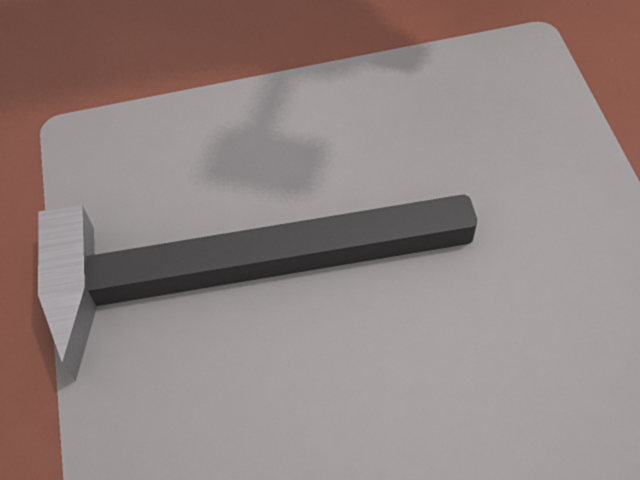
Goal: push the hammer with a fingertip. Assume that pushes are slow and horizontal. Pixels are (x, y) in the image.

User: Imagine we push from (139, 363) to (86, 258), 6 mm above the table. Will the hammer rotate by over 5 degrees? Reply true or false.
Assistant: false
